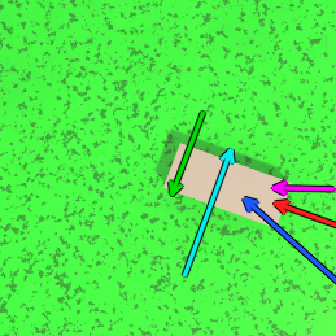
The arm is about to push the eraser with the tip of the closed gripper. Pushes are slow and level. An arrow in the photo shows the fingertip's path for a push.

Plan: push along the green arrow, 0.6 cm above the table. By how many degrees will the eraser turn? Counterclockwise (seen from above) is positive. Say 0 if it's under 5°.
44

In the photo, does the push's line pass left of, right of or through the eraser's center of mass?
Left of it

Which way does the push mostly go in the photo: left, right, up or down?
down

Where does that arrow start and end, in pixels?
From [203, 112] to [172, 193]
